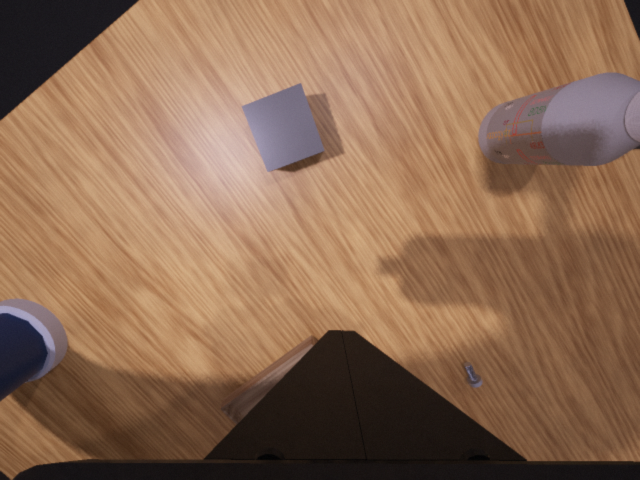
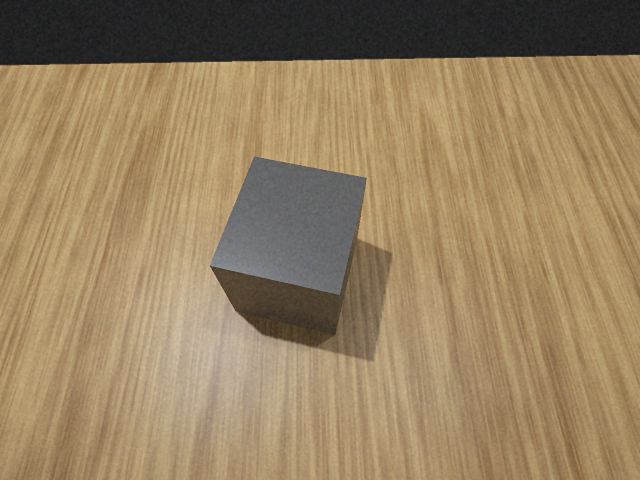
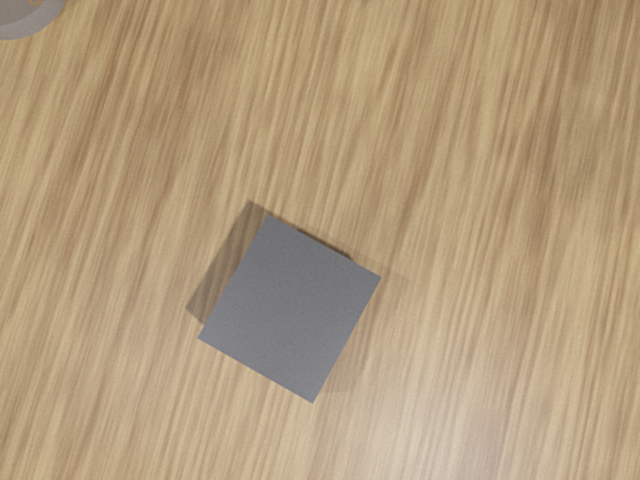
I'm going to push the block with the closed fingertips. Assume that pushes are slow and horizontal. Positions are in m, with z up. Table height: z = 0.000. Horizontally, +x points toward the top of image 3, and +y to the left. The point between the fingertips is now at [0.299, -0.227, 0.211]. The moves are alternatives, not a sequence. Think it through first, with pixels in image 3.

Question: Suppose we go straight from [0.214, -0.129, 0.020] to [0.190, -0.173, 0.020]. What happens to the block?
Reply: Center of mass: [292, 310]
Path: [165, 312] to [270, 371]
Looking along the push, its line passes 0.026 m right of the center of mass.
Pushing on the right turns it counterclockwise.
Answer: It slides, and turns counterclockwise by about 55° (seen from above).

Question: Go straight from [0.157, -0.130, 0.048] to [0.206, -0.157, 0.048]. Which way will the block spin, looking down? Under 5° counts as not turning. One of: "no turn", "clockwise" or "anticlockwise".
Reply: Center of mass: [292, 310]
Path: [145, 465] to [222, 330]
Looking along the push, its line passes 0.018 m left of the center of mass.
Pushing on the left turns it clockwise.
Answer: clockwise
